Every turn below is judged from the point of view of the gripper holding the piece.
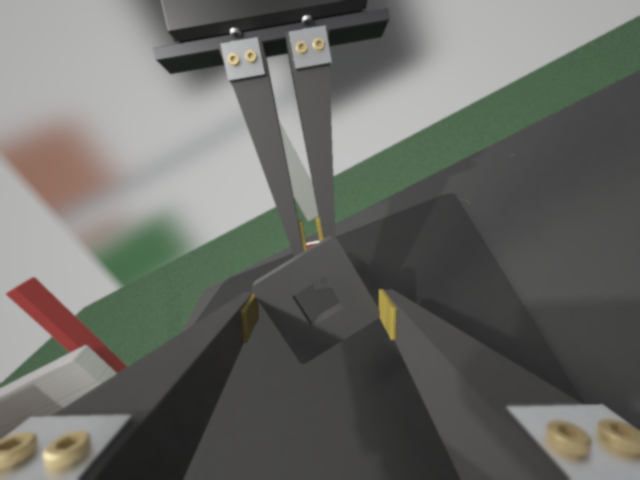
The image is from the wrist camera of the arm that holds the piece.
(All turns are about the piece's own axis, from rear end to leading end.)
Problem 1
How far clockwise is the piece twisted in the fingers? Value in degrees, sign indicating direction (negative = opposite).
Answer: -30
